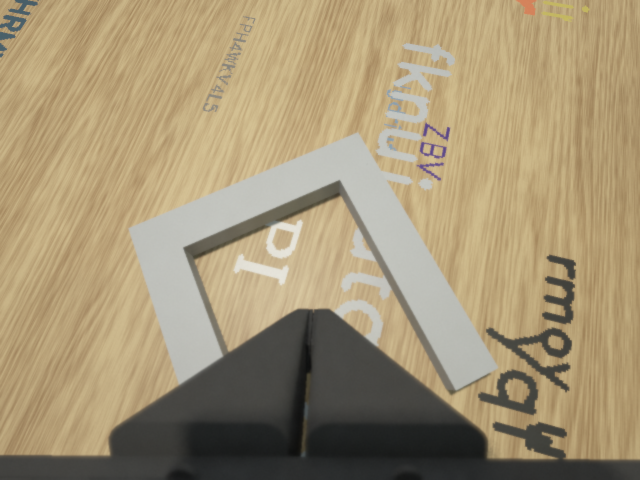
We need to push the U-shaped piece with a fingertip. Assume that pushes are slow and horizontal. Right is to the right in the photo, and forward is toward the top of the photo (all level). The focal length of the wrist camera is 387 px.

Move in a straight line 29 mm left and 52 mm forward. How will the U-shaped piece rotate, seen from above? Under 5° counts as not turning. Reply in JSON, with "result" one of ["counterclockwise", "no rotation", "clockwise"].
{"result": "no rotation"}

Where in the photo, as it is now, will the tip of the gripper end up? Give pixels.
[243, 194]

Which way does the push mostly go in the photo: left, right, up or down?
up

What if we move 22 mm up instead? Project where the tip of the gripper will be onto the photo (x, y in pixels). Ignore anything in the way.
[311, 311]

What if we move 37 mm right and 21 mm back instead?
[420, 381]

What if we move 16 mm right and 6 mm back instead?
[358, 339]
